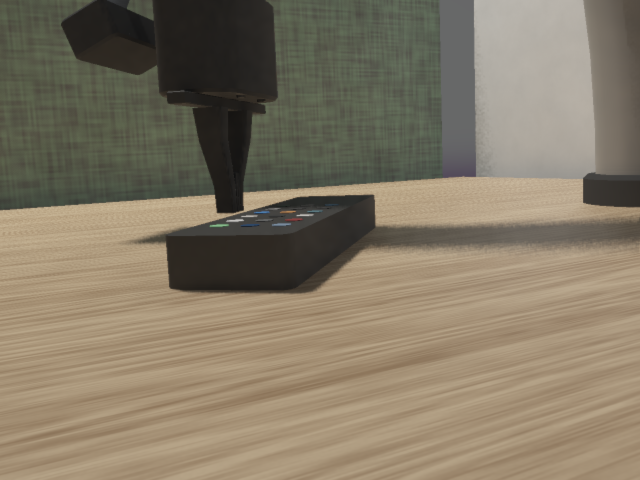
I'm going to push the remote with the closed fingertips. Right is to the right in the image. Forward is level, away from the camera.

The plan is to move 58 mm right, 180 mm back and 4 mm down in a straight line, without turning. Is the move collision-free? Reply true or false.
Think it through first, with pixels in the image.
Path of the gripper's tip: (230, 212) to (335, 269)
Height above the table: 11 mm to 6 mm
After 65 mm, a finger hits the remote at (258, 207).
Answer: false
